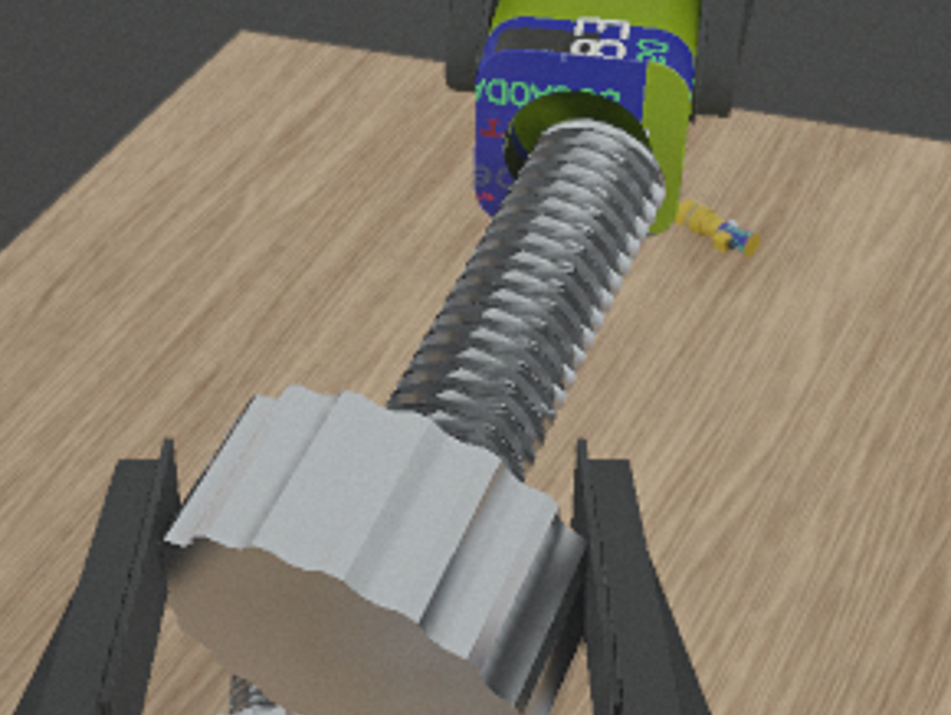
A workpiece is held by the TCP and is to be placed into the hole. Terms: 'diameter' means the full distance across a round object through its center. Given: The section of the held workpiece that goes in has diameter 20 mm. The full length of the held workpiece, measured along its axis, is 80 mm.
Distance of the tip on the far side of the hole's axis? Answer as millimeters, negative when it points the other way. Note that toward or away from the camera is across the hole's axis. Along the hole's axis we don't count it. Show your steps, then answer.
Tip at (601, 168), hole at (576, 153)
Gap along the axis ≈ 4.8 mm
Pushed straight in, it lands at (605, 148)
Its miss has a component of 10.2 px to the near side
Scale that way ≈ 5.74 px/mm
Offset = 10.2 / 5.74 = 1.8 mm
=> -1.8
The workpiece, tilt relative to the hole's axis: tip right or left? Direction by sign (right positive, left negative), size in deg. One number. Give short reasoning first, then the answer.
Tip at (601, 168)
50 mm back along its center line: (449, 453)
If it were straight, that would be at (555, 425)
The difference has a component of 100.4 px left
At about 8.54 px/mm, that's 100.4 / 8.54 = 11.8 mm
Its tail end leans asin(11.8 / 50) = 14° that way, so its tip points right
=> 14
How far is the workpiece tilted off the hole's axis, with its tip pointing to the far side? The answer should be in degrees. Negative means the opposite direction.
-13
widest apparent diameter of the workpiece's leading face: 130 px
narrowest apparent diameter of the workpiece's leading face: 82 px
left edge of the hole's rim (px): (503, 139)
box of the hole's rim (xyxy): [503, 90, 651, 213]
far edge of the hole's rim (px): (566, 211)
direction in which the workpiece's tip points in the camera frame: [0.42, -0.72, 0.55]
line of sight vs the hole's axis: 36 degrees
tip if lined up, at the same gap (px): (572, 173)
